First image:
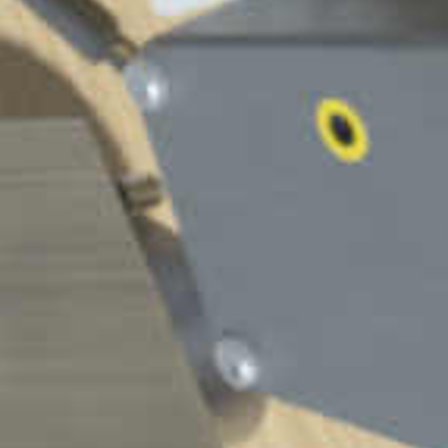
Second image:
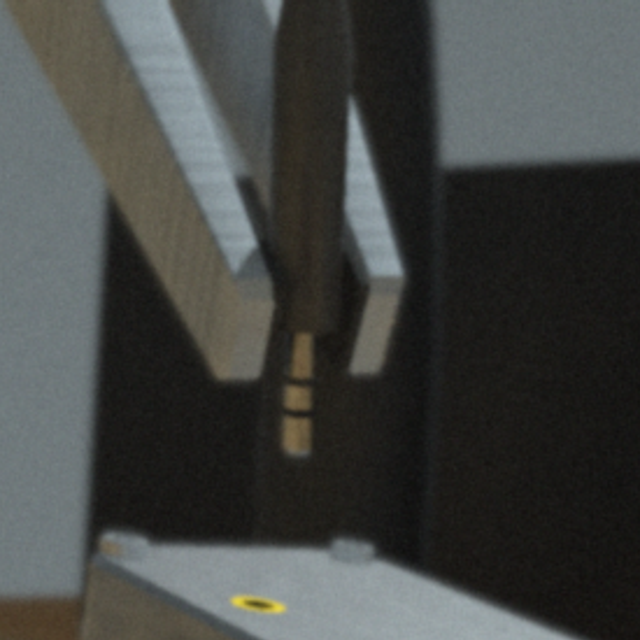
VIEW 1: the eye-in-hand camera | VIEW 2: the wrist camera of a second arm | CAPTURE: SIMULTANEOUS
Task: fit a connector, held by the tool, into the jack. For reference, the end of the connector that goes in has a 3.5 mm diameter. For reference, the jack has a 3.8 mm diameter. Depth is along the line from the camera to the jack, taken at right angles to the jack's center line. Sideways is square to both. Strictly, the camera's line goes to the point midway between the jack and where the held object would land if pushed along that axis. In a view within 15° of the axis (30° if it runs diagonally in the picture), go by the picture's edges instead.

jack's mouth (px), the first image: (341, 129)
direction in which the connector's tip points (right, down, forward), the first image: [0.90, -0.17, 0.41]
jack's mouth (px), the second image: (258, 604)
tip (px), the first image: (157, 188)
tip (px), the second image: (298, 451)
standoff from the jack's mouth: 19.2 mm

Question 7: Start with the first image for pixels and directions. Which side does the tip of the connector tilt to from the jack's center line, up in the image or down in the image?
down

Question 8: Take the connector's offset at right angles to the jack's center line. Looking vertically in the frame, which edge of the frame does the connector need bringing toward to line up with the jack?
The bottom edge

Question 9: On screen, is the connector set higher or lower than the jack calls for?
higher
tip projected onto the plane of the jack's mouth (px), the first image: (302, 112)
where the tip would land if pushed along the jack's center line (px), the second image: (272, 617)
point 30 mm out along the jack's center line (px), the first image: (104, 259)
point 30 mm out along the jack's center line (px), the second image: (299, 348)
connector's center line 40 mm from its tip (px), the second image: (311, 69)

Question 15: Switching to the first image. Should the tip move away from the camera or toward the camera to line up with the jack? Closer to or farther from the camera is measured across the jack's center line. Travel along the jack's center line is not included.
toward

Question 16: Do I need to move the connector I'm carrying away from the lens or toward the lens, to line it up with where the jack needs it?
I need to move it toward the lens.

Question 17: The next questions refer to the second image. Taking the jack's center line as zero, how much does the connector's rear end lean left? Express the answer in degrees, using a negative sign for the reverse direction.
7

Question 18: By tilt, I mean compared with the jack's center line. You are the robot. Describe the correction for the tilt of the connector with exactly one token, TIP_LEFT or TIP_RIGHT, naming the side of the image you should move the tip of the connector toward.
TIP_LEFT
